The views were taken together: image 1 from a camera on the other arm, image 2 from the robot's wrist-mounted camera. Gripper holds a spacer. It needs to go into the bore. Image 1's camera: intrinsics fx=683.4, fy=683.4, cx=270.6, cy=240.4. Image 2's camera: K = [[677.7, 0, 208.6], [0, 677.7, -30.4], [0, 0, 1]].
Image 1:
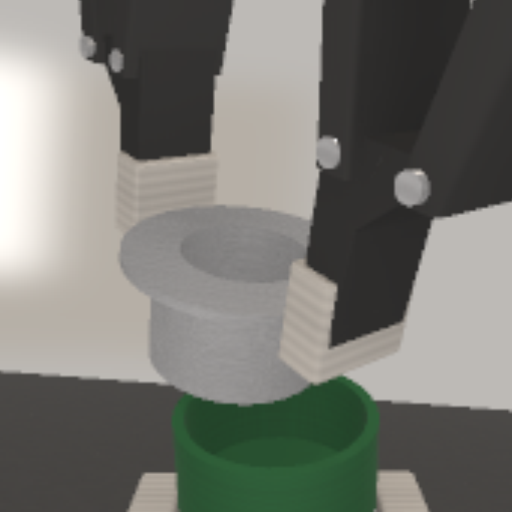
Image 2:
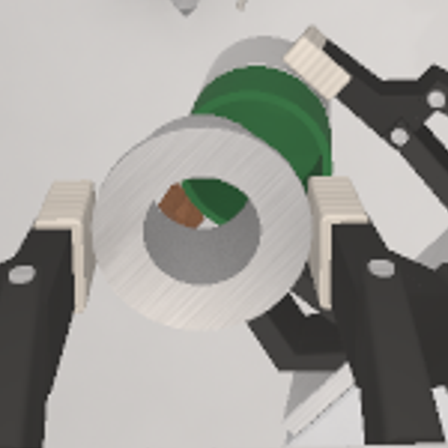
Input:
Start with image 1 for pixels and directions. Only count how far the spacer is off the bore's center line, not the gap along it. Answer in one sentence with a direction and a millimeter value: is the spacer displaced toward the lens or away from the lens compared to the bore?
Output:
It is displaced 9.7 mm away from the lens.
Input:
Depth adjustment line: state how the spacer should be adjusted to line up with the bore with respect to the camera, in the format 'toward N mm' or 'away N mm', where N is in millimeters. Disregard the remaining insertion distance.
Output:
toward 9.7 mm
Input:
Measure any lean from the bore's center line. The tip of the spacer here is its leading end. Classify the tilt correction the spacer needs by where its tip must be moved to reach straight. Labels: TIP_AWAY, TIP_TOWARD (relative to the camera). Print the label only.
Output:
TIP_TOWARD
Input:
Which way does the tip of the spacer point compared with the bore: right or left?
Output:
Left
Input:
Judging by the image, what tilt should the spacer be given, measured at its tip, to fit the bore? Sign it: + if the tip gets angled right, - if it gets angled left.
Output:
7°
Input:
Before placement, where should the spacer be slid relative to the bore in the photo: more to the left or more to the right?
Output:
It should be slid more to the right.
